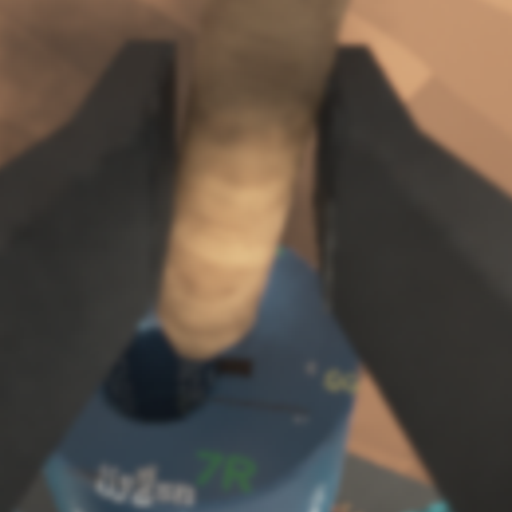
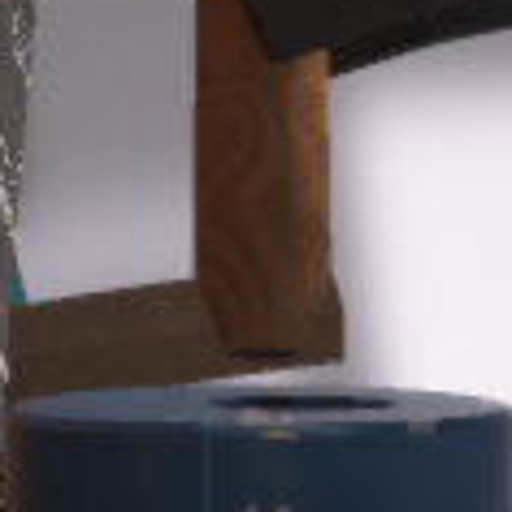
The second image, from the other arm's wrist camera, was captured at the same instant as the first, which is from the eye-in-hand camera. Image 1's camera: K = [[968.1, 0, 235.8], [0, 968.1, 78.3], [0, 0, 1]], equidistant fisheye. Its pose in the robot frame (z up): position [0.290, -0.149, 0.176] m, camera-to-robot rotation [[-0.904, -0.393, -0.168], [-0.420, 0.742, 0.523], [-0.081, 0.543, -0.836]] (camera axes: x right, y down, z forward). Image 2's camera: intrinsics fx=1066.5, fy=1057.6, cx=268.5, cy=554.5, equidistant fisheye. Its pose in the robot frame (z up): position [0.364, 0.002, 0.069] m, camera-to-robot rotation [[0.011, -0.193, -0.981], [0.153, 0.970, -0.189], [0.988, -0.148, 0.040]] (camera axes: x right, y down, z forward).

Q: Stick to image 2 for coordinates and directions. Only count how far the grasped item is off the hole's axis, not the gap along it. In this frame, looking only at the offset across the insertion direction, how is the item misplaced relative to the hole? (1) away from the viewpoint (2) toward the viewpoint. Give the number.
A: 1
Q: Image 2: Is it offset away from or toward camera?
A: Away
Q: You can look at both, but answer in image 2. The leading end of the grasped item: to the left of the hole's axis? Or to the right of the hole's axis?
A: left
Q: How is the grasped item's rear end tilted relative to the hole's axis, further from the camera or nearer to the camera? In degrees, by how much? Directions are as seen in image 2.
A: further, 9°
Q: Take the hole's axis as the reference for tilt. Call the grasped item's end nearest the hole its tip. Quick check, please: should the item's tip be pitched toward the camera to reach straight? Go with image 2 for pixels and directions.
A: No
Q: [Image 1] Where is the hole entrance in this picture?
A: (157, 368)
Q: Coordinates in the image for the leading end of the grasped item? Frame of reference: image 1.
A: (197, 336)
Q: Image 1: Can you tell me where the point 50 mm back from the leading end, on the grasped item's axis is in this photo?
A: (253, 101)
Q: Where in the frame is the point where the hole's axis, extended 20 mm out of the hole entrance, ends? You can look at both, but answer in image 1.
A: (149, 292)
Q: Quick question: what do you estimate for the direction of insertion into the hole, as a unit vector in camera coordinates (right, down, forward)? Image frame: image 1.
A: [0.00, 0.76, 0.65]
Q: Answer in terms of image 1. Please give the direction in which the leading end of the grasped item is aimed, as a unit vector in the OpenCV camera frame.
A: [-0.16, 0.74, 0.66]
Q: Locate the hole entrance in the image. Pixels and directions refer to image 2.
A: (299, 402)
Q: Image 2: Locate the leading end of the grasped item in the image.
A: (263, 354)
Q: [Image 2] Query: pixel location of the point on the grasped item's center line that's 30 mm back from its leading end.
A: (260, 97)
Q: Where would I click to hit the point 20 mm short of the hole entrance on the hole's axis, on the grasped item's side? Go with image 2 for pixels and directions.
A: (299, 211)
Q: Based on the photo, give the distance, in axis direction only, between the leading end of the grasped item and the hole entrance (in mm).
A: 4.8 mm
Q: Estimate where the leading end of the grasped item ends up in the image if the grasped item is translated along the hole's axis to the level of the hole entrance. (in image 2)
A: (263, 398)
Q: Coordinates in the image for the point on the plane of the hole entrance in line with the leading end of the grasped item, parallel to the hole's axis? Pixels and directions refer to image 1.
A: (198, 353)
